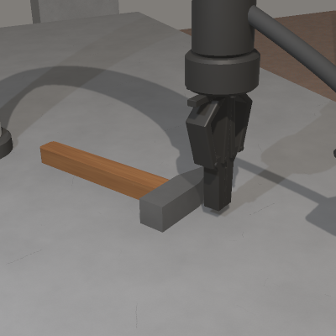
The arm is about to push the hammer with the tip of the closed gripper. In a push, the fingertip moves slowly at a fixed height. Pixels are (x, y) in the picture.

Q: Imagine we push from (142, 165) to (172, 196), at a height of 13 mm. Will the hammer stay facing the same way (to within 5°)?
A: No.
